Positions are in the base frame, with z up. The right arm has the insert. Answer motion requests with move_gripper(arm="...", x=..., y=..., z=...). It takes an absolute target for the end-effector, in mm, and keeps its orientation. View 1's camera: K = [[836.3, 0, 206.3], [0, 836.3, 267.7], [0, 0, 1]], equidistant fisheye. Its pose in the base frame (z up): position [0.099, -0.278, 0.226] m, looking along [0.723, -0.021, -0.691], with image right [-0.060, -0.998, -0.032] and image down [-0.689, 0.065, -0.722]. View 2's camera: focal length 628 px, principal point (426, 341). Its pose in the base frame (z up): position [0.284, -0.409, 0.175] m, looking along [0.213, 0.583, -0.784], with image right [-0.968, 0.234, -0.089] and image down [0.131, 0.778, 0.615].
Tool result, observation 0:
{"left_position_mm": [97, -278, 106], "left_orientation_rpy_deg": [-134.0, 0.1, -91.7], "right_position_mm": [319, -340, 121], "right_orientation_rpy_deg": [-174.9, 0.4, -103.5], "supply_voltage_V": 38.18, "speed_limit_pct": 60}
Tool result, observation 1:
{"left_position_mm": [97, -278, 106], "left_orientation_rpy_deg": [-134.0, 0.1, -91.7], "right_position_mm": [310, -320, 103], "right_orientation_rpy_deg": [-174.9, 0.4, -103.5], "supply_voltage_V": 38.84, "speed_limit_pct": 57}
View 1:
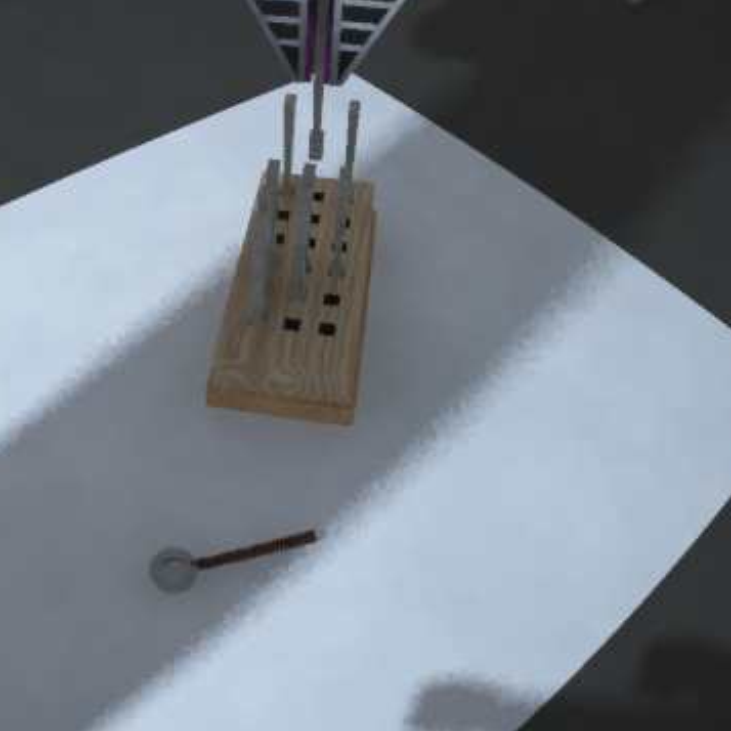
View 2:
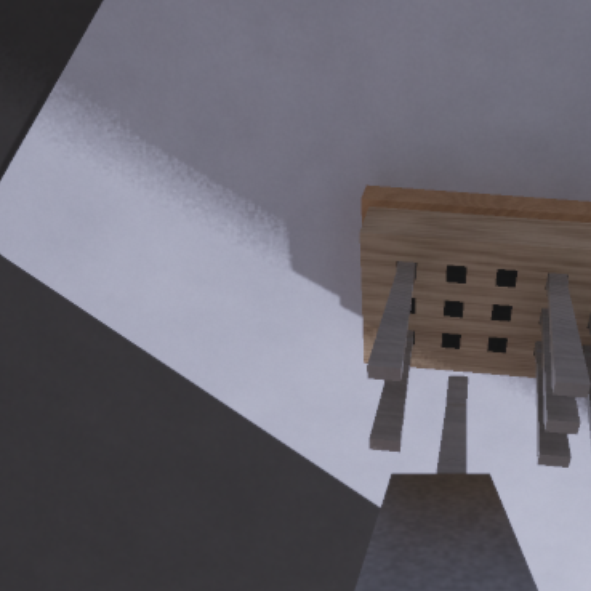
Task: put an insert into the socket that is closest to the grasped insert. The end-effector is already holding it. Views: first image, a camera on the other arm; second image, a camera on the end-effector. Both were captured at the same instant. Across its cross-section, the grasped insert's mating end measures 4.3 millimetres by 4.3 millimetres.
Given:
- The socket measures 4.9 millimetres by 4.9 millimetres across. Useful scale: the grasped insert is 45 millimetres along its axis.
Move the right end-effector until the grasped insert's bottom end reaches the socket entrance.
move_gripper(arm="right", x=312, y=-321, z=76)

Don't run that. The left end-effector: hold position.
move_gripper(arm="left", x=97, y=-278, z=106)
